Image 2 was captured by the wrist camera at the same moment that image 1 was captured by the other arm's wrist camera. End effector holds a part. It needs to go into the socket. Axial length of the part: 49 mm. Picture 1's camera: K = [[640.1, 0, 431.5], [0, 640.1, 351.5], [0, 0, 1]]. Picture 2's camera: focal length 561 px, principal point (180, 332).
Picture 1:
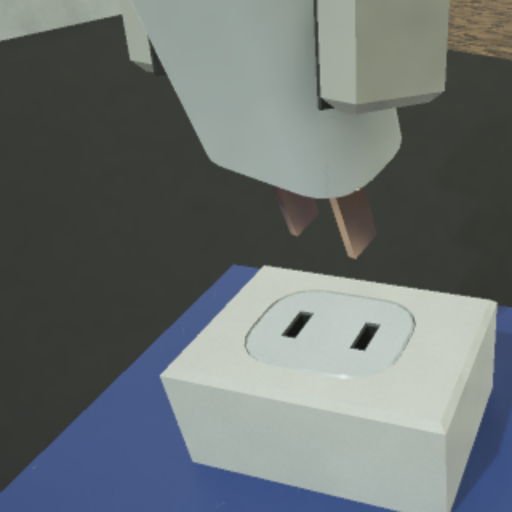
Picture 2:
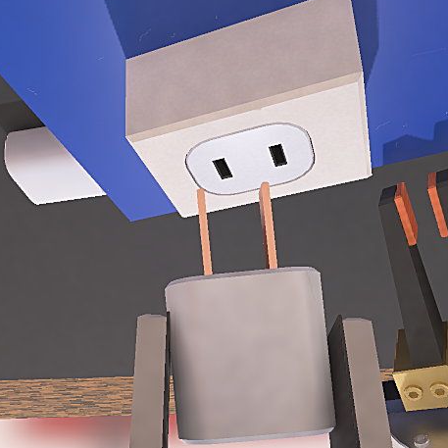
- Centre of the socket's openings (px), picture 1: (331, 330)
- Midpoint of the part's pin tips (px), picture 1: (334, 235)
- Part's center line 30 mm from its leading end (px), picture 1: (277, 73)
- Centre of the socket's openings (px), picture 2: (250, 162)
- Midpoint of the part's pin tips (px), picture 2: (231, 189)
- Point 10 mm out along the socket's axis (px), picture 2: (253, 201)
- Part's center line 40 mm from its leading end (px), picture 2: (251, 387)
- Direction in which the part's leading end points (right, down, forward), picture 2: [-0.09, -0.99, 0.07]
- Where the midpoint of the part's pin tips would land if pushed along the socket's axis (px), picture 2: (228, 137)
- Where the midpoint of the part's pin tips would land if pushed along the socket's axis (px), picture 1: (342, 296)

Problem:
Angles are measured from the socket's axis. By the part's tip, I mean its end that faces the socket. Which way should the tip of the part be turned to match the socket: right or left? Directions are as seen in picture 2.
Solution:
Right

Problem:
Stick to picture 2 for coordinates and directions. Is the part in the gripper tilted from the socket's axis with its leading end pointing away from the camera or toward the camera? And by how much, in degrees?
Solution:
Toward, 16 degrees

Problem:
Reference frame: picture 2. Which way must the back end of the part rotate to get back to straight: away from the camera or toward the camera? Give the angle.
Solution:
Toward the camera, 16°

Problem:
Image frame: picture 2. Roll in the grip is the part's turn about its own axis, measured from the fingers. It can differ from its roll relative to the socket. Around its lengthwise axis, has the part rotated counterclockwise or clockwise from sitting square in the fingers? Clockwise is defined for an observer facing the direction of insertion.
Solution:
Counterclockwise

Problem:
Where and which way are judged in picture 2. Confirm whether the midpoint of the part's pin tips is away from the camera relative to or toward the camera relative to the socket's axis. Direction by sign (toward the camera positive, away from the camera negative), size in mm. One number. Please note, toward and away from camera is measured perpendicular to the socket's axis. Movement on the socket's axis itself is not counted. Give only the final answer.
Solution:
9.2

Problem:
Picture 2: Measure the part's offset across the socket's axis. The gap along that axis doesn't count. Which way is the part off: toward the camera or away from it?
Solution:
Toward the camera, 9.2 mm.

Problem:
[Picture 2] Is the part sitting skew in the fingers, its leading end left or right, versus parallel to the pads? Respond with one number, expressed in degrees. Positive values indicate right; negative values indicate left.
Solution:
-6

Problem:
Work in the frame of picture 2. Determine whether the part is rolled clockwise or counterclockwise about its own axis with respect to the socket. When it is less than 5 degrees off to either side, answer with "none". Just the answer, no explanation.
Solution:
Clockwise

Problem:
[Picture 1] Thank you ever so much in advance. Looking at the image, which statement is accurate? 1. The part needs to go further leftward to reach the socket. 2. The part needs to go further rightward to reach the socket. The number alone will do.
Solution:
1

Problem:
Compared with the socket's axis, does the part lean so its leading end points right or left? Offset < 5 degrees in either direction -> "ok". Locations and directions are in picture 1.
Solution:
Right
